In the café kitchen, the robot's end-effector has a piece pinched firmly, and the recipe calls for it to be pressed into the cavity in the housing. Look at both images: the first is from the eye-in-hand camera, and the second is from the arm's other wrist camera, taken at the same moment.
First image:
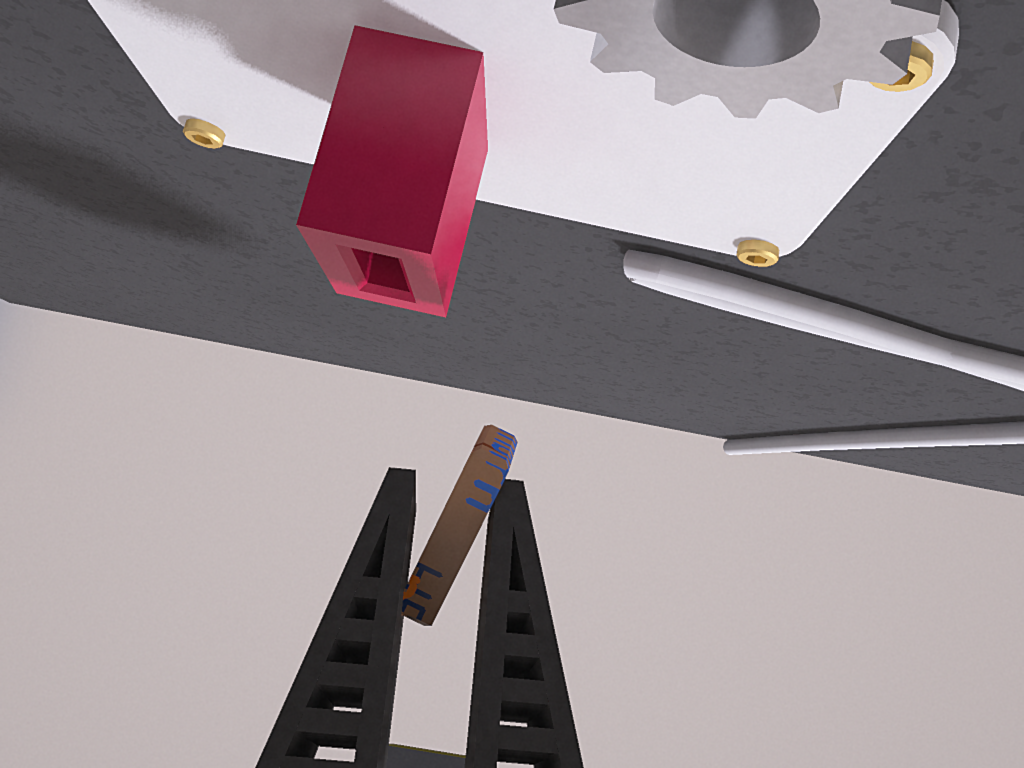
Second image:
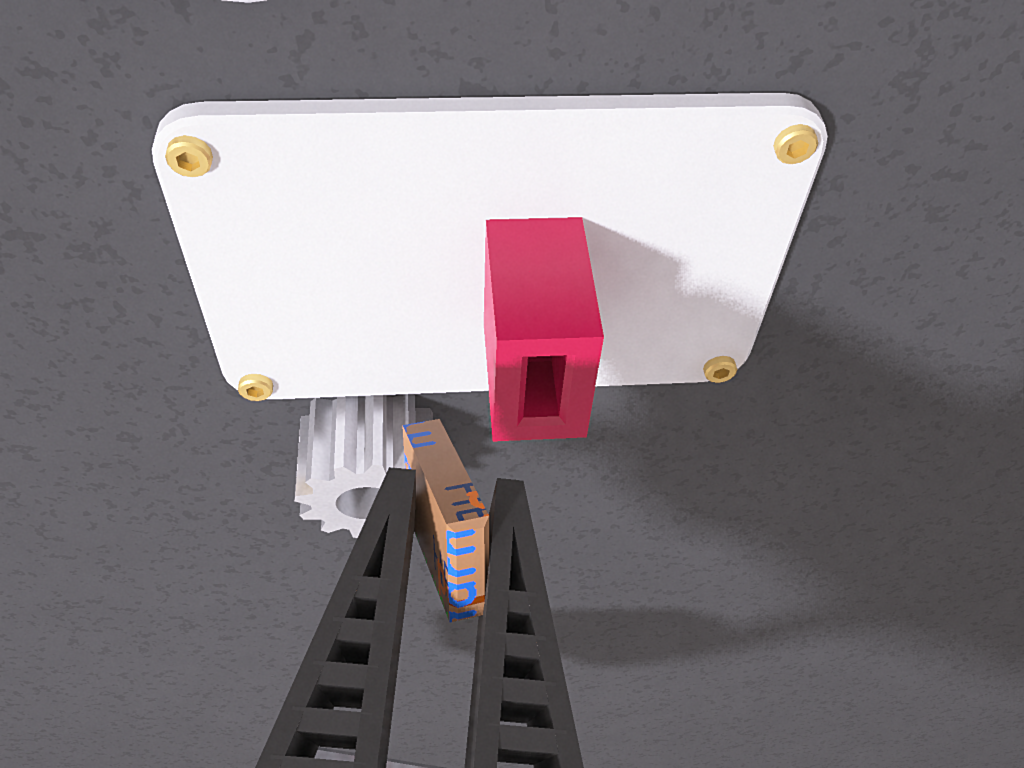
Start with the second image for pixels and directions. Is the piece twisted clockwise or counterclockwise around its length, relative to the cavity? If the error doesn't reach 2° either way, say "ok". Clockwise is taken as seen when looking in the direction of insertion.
Clockwise
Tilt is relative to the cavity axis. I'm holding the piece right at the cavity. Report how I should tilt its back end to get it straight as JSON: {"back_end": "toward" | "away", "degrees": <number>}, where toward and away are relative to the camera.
{"back_end": "away", "degrees": 21.7}
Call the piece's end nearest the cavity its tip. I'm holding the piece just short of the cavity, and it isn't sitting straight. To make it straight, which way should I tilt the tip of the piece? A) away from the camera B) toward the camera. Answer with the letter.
B
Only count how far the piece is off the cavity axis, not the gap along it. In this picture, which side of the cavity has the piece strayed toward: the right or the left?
It has strayed toward the left.
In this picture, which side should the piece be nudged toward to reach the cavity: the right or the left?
It should be nudged toward the right.
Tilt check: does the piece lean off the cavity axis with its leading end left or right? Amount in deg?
14.9° left
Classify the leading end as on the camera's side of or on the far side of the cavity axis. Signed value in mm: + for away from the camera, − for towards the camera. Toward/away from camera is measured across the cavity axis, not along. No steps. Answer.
-7
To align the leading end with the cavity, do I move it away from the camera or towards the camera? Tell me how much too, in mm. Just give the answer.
7 mm away
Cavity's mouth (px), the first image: (378, 275)
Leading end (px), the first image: (498, 441)
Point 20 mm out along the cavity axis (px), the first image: (334, 438)
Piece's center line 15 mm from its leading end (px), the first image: (446, 547)
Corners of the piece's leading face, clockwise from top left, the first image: (491, 424), (514, 435), (505, 460), (480, 448)
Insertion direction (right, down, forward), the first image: [0.22, -0.95, 0.20]
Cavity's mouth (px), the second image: (544, 392)
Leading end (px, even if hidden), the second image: (421, 465)
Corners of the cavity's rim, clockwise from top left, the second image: (528, 360), (567, 359), (559, 421), (523, 422)
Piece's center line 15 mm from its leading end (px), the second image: (452, 533)
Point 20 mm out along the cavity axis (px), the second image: (559, 511)
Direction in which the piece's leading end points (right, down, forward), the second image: [-0.32, -0.47, 0.82]
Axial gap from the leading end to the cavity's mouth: 15 mm
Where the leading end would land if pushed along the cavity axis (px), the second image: (419, 373)
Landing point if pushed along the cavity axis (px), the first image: (526, 321)
